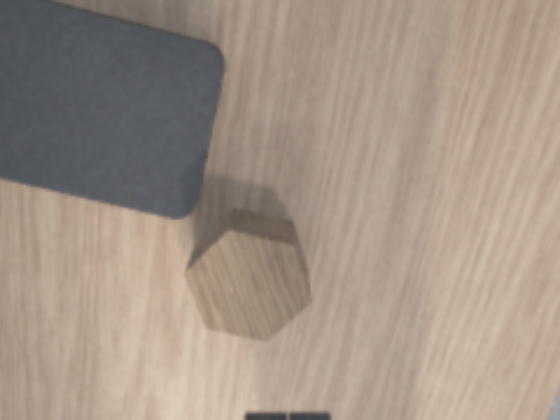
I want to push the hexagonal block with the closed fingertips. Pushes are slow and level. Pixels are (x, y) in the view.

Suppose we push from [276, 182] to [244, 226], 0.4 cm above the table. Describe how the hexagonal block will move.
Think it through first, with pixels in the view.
In the view, it goes mostly down.
The center of mass is at [250, 274]. Projected to the push's height, it's at [251, 265].
The push's line passes left of the center of mass.
Pushing down, left of the center of mass, turns it counterclockwise.
Answer: It slides, and turns counterclockwise by about 15° (seen from above).
